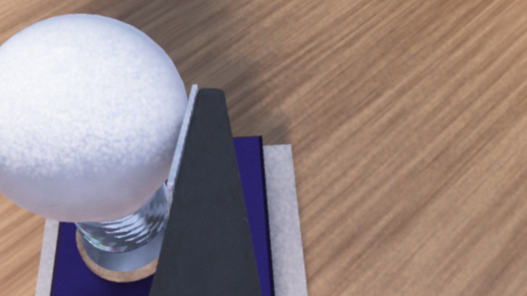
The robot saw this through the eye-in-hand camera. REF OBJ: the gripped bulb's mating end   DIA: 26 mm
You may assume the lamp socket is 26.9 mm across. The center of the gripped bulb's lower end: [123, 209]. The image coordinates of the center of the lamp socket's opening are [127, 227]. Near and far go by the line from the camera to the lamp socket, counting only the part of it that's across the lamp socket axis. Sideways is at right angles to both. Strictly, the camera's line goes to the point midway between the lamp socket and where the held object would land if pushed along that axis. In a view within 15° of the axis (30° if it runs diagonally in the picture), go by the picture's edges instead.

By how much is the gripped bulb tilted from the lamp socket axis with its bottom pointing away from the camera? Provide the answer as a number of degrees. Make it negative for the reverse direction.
5
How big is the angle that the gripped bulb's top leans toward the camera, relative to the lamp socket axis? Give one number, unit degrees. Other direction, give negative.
5
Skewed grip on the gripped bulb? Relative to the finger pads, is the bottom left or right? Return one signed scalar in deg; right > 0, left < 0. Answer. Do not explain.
0
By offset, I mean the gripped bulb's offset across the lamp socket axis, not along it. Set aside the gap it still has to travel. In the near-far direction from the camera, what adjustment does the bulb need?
Move it farther from the camera.
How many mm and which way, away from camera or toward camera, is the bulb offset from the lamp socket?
1.1 mm toward the camera.
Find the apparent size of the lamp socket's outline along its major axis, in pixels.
94 px
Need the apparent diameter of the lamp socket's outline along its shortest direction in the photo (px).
81 px
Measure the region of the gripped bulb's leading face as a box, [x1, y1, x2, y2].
[80, 171, 165, 250]
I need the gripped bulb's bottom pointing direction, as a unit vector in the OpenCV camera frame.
[-0.08, 0.53, 0.85]
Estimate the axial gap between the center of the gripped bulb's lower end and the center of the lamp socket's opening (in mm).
14.0 mm
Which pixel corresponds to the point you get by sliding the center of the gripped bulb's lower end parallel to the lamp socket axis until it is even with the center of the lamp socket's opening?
[130, 229]
